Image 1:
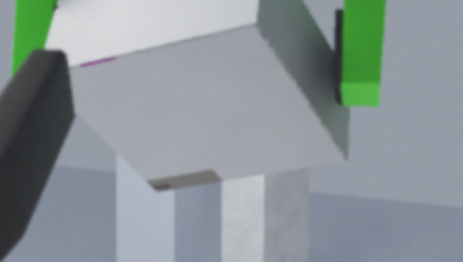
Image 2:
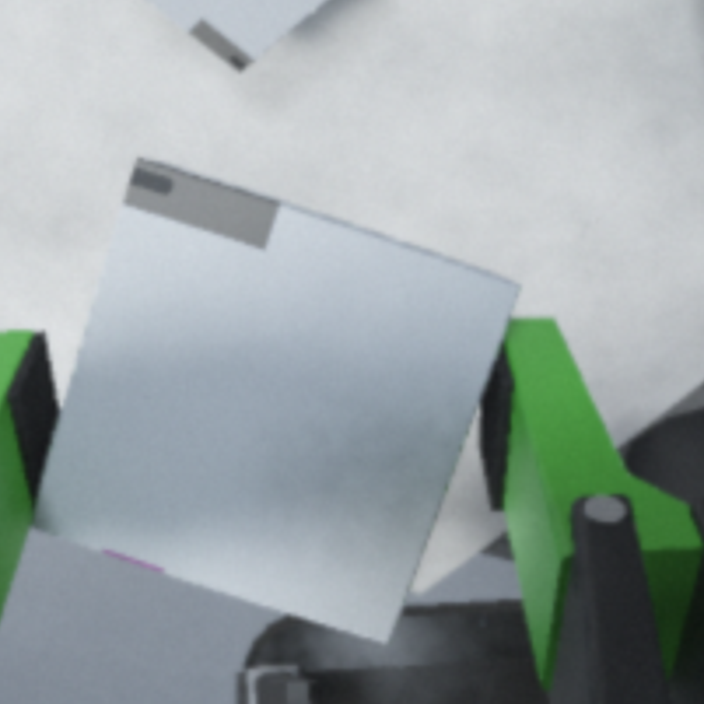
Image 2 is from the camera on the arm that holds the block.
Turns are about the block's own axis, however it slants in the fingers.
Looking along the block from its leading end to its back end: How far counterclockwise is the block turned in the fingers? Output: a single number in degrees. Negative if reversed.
20
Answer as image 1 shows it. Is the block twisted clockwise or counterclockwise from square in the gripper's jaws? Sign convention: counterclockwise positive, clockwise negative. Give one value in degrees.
20
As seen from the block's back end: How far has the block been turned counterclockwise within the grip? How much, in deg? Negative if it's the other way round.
-20
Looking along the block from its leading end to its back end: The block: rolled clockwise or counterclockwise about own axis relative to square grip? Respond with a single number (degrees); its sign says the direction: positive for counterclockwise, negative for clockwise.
20
